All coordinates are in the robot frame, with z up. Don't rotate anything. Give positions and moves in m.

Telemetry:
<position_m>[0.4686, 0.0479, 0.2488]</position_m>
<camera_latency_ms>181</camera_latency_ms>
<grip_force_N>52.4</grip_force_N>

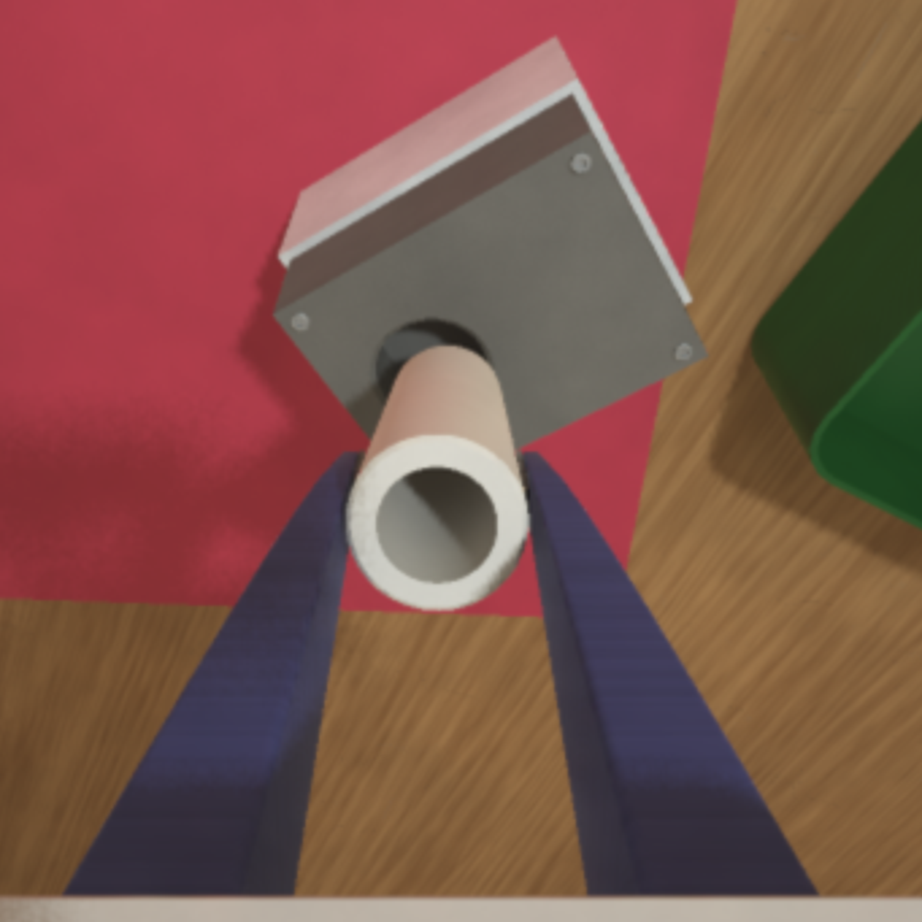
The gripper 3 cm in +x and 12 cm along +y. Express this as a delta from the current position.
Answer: [0.0300, 0.1200, 0.0000]
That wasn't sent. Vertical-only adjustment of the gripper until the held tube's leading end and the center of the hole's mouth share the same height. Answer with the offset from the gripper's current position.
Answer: [0.0000, 0.0000, -0.0146]
